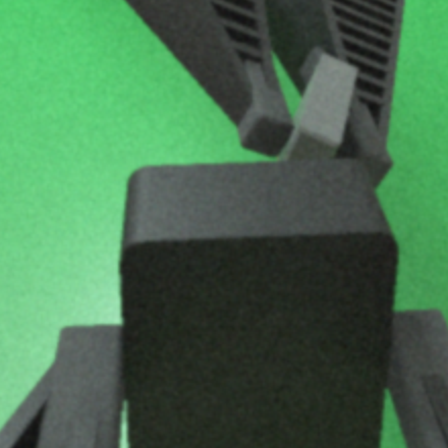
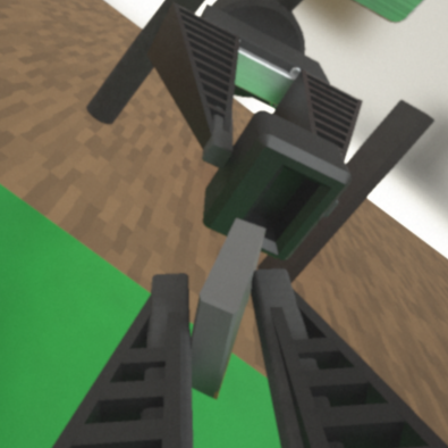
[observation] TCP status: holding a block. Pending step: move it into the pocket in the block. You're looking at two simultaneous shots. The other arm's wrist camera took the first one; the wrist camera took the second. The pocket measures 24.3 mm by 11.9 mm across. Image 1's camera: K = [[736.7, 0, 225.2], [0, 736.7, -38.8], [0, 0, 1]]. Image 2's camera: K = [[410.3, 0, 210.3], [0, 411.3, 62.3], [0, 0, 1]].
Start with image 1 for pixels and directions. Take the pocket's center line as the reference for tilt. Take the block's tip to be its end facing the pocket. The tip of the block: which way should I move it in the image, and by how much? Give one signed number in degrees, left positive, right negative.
-19.6°
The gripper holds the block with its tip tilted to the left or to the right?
The tip is tilted to the left.
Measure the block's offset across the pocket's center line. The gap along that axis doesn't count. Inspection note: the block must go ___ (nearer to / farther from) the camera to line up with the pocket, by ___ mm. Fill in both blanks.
Nearer to, 2.7 mm
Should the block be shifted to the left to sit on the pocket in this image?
Yes
